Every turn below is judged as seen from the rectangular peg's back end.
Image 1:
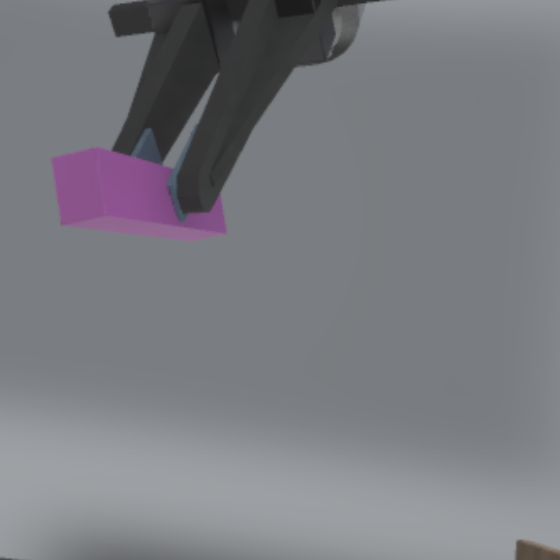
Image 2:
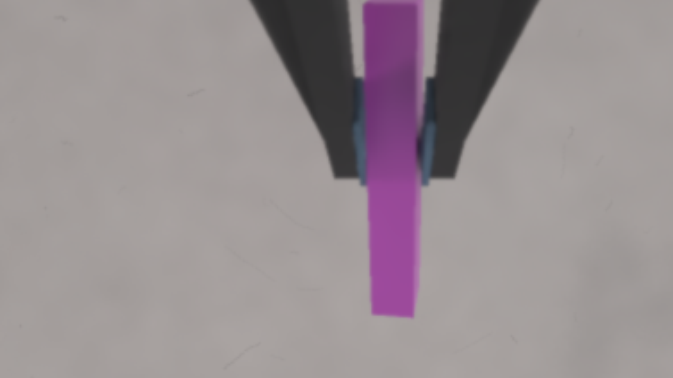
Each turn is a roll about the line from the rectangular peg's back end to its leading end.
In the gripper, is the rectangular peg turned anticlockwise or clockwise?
clockwise
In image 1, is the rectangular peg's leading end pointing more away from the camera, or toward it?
toward
